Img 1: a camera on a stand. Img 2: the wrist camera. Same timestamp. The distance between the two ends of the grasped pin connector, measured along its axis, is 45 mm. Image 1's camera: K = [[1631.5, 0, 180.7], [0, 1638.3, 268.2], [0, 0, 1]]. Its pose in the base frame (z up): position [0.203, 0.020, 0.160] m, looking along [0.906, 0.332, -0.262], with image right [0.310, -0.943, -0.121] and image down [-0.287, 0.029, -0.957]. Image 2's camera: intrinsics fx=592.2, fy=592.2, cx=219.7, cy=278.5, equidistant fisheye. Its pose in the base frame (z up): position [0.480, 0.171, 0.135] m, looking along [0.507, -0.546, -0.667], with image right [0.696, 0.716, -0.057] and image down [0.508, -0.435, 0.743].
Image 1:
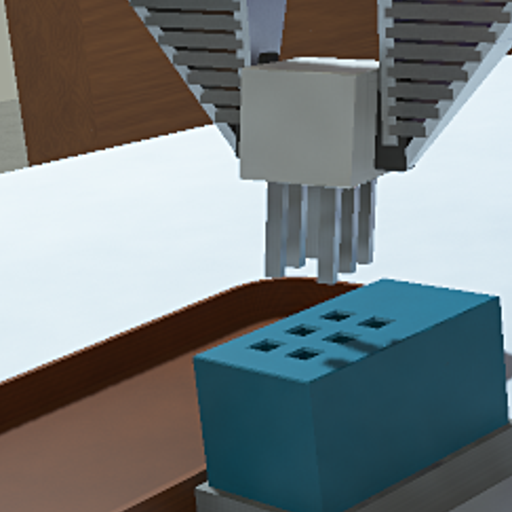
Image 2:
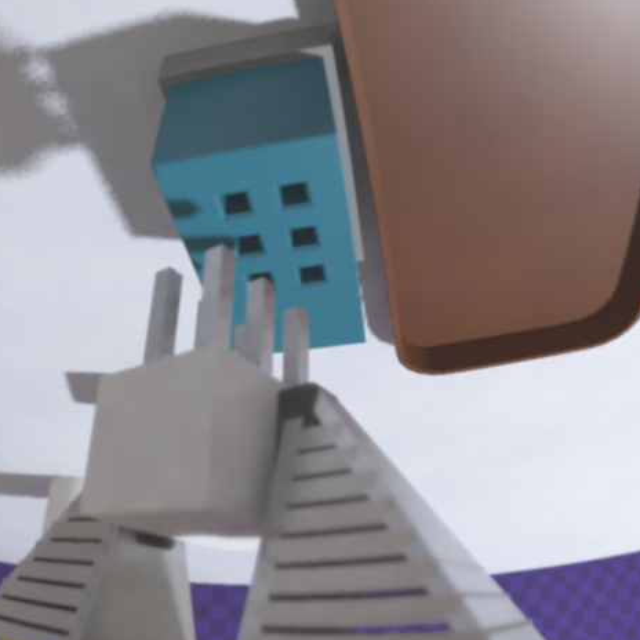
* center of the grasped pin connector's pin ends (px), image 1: [319, 269]
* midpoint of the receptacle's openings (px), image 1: [321, 333]
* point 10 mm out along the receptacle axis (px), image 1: [317, 292]
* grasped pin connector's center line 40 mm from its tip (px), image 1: [327, 87]
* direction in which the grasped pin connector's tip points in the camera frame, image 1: [-0.02, 0.98, 0.20]
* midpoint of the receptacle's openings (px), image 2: [275, 243]
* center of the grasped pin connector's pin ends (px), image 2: [235, 293]
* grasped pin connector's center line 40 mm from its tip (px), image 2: [221, 505]
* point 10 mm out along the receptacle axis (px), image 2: [275, 277]
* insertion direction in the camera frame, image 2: [0.06, -0.74, 0.67]
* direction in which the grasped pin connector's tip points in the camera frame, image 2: [0.07, -0.84, 0.54]
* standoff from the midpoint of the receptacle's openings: 17.7 mm
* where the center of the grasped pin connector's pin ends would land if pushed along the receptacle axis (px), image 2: [238, 229]
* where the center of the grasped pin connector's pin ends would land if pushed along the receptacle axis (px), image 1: [327, 345]

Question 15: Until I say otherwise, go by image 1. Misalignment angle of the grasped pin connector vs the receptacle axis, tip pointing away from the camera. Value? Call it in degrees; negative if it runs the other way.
-4

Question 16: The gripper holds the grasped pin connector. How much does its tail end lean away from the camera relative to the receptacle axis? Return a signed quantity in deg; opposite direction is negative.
4

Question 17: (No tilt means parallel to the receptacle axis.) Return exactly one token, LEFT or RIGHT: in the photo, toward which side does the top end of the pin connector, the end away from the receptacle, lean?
RIGHT

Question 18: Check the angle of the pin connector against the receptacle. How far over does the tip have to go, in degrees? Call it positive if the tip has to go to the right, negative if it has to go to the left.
+8°

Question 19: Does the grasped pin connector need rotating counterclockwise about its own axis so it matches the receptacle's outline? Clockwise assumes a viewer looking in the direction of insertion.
no

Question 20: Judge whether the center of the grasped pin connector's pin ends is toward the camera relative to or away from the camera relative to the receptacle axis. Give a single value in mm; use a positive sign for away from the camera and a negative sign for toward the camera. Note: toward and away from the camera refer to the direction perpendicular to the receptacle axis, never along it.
-8.6
